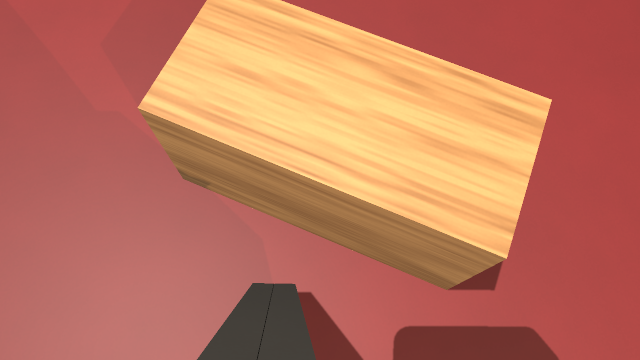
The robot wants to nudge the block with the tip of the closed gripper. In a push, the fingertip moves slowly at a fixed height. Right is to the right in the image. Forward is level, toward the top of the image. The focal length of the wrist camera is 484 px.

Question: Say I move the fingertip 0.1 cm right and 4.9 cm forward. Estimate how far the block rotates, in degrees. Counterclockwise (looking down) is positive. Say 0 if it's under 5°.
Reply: -21

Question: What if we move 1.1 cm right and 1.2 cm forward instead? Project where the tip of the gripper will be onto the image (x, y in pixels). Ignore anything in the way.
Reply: [307, 267]

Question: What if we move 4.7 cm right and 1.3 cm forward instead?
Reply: [410, 264]
